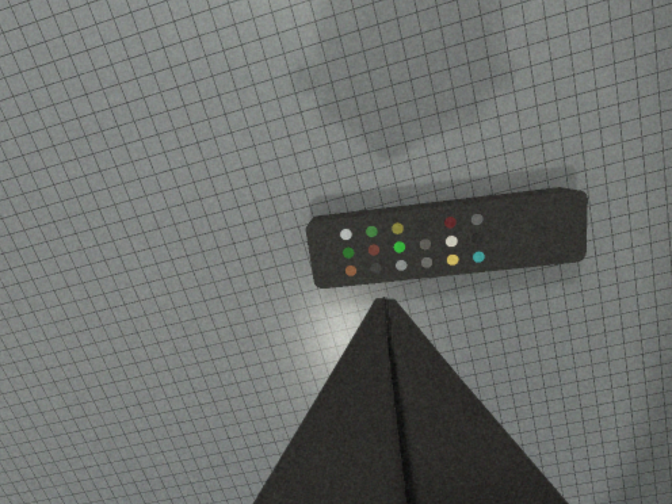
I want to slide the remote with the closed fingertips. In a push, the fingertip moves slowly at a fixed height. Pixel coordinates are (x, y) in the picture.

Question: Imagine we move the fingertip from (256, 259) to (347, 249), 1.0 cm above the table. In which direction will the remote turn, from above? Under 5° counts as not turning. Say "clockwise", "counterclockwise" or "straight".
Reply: straight

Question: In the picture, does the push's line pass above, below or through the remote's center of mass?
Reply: Through it

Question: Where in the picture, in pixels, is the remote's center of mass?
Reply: (441, 238)

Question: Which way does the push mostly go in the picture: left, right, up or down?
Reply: right
